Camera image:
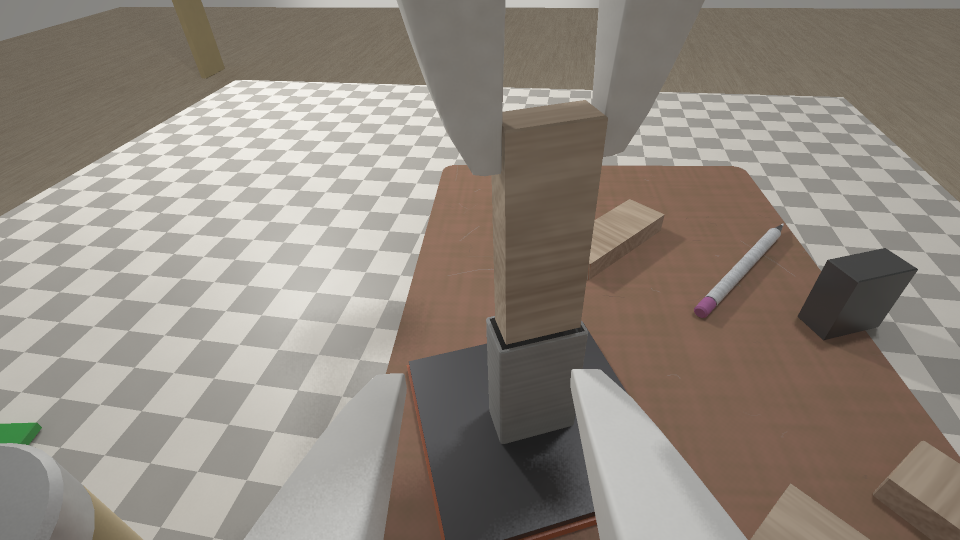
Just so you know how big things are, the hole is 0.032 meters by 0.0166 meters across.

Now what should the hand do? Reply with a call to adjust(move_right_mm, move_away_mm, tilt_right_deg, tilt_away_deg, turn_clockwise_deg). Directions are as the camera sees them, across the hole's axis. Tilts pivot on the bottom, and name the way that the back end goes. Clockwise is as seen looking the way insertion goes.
adjust(-0.3, -0.1, 0, 0, 0)
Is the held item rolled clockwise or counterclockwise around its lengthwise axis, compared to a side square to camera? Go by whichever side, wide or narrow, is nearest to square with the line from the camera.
counterclockwise
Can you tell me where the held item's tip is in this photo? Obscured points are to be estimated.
(537, 324)
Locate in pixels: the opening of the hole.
(536, 324)
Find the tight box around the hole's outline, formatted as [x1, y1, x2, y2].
[489, 301, 585, 350]
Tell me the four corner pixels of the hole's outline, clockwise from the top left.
(489, 318), (567, 301), (585, 331), (502, 350)
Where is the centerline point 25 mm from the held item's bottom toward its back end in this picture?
(539, 272)
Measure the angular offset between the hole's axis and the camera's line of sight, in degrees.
45
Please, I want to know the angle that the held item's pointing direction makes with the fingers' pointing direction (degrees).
0
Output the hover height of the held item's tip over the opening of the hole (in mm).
0.2
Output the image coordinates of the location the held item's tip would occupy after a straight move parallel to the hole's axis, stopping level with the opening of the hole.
(537, 324)
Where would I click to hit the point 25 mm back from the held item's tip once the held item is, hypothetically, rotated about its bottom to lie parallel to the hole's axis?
(540, 272)
